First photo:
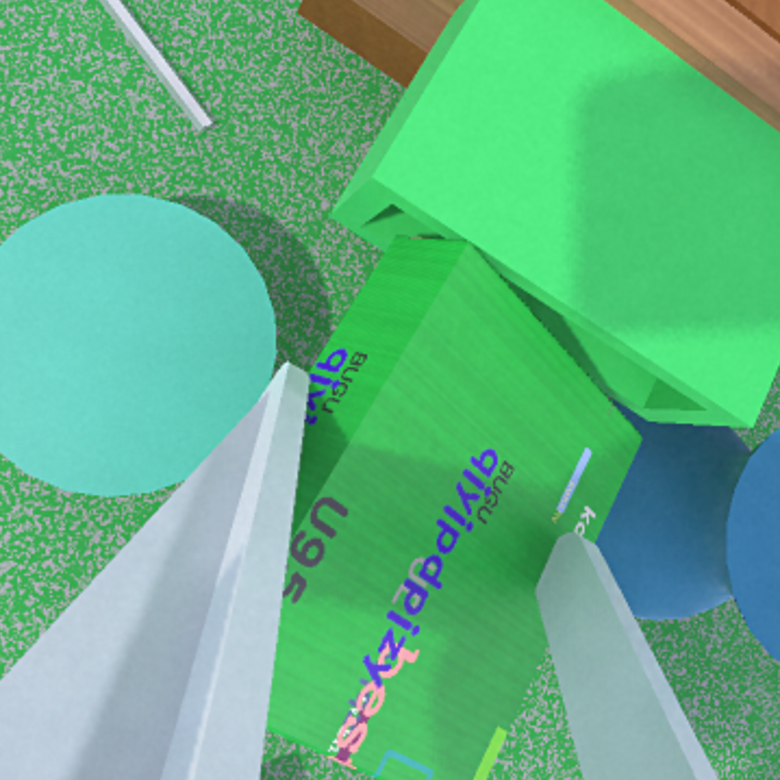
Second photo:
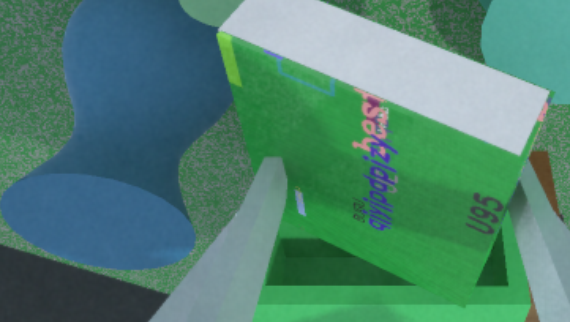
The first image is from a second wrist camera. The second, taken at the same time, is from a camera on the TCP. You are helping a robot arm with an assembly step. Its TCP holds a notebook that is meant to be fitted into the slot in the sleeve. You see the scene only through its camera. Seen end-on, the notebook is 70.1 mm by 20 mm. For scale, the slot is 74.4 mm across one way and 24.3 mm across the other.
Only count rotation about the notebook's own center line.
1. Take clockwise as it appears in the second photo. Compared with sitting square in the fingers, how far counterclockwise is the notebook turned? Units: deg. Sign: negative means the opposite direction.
-26

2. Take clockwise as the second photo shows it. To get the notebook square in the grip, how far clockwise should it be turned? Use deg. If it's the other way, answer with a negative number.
-26
